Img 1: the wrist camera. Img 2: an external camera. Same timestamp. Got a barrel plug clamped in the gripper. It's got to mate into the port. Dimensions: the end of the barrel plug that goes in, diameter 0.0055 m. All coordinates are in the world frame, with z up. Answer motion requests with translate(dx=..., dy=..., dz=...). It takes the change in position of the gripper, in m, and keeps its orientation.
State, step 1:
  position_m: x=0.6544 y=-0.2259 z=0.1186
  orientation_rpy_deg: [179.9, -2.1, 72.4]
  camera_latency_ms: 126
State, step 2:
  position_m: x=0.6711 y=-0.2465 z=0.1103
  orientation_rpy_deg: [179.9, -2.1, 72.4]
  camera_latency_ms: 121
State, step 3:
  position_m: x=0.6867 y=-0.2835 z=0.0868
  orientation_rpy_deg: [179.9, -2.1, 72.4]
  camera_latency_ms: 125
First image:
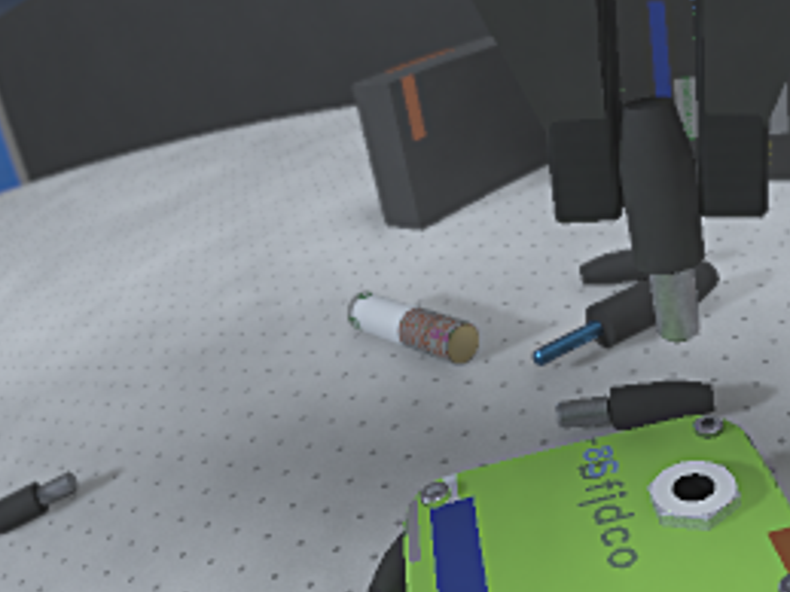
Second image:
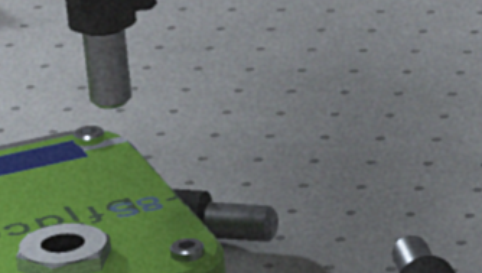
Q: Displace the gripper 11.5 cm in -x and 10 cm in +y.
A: translate(dx=-0.1150, dy=0.1000, dz=0.0000)
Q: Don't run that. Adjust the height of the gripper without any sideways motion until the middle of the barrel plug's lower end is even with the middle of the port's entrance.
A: translate(dx=0.0000, dy=0.0000, dz=-0.0189)
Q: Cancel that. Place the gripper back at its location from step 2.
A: translate(dx=-0.0156, dy=0.0370, dz=0.0235)
